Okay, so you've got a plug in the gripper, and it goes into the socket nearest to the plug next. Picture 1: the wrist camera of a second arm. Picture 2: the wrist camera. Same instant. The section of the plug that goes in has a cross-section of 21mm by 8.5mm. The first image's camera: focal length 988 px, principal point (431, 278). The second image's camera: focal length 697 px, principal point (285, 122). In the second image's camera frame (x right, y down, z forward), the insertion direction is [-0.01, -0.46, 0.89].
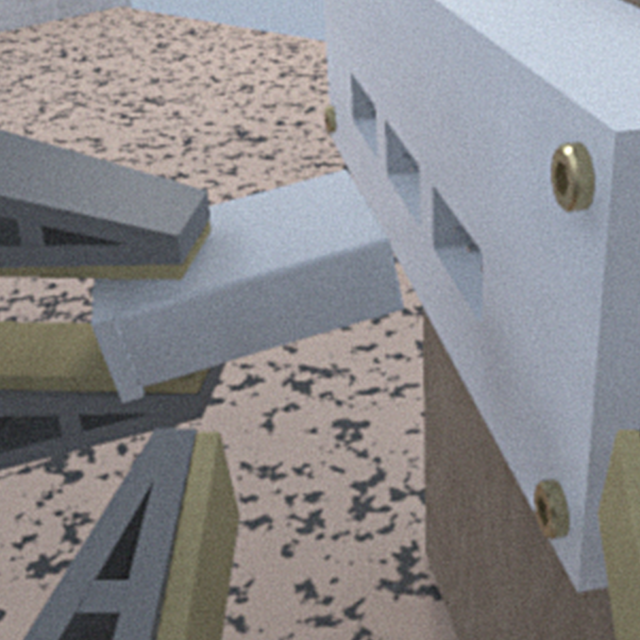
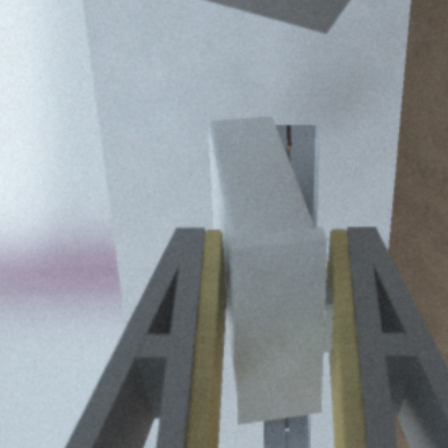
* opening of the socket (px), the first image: (455, 250)
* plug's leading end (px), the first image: (374, 234)
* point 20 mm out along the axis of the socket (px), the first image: (290, 270)
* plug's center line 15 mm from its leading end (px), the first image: (239, 273)
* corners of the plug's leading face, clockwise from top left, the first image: (346, 167), (390, 238), (405, 312), (361, 231)
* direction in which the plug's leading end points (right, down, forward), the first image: [0.95, -0.28, 0.17]
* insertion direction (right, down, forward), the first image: [0.97, -0.12, 0.23]
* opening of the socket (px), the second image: (289, 186)
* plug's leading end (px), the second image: (242, 187)
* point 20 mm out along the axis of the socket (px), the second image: (292, 270)
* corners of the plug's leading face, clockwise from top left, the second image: (207, 119), (273, 114), (274, 247), (214, 253)
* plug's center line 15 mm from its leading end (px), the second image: (259, 253)
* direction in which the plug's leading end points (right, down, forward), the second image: [-0.18, -0.43, 0.88]
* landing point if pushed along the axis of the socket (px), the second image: (246, 146)
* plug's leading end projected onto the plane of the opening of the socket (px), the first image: (473, 223)
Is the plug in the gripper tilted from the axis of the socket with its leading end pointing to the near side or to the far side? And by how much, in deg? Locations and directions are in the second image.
1 degree to the far side
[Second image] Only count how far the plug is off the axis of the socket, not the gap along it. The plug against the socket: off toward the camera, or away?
toward the camera
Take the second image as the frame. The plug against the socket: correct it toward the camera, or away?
away
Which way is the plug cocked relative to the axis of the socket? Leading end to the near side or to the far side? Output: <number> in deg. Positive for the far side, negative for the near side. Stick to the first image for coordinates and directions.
-3
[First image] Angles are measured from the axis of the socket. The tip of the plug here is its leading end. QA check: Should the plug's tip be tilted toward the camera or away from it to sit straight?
The tip should be tilted 3° away from the camera.
